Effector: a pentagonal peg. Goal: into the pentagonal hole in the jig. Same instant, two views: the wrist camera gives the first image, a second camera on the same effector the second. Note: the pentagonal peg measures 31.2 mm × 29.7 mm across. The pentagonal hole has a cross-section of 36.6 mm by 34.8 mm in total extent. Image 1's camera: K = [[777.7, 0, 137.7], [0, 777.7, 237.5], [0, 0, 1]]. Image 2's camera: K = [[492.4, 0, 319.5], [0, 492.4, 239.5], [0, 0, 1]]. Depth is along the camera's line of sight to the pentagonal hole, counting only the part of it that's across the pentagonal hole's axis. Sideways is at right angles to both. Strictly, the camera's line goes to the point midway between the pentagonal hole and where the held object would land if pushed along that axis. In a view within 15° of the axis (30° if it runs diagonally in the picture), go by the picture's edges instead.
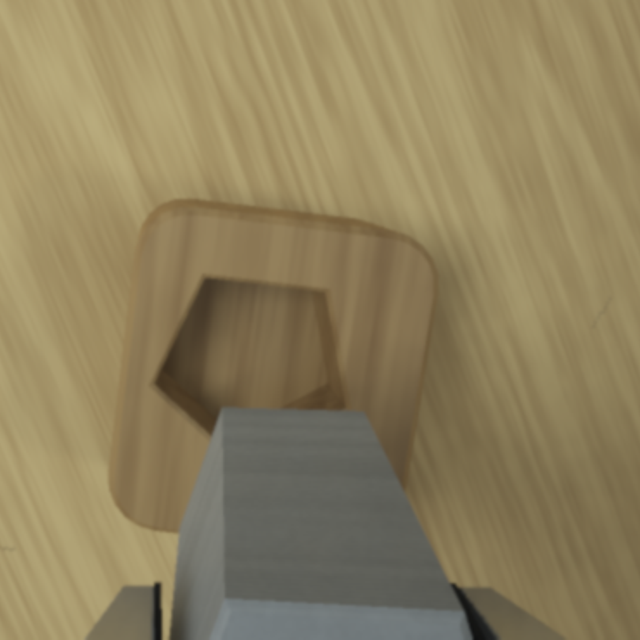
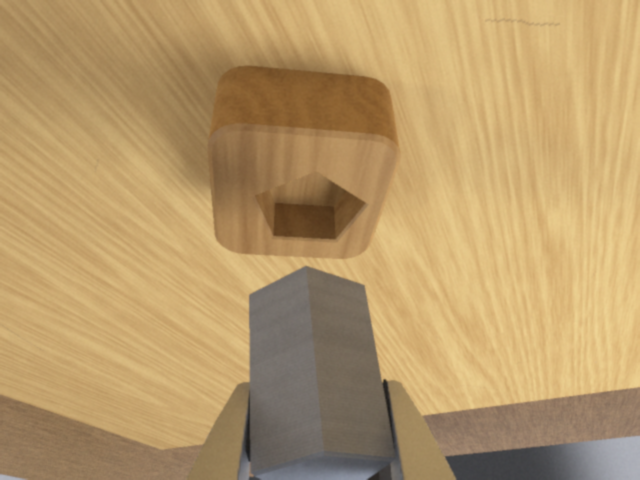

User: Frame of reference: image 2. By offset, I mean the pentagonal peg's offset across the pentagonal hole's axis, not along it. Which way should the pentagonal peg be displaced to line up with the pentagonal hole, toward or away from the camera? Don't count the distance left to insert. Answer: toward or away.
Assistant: away
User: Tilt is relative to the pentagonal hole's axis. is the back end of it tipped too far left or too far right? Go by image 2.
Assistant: right
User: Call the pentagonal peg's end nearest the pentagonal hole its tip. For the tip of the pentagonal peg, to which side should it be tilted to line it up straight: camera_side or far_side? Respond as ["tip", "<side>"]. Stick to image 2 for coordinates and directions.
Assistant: ["tip", "camera_side"]
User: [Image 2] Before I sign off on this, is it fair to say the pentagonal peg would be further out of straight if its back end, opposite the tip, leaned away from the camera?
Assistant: No
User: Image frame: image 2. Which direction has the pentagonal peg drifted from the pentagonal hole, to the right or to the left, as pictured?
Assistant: It has drifted to the left.
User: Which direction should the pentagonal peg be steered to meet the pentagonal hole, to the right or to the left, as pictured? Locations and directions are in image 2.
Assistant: It should be steered to the right.
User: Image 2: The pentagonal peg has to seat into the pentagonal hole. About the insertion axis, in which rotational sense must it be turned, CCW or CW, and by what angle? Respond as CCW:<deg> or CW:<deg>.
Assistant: CW:7
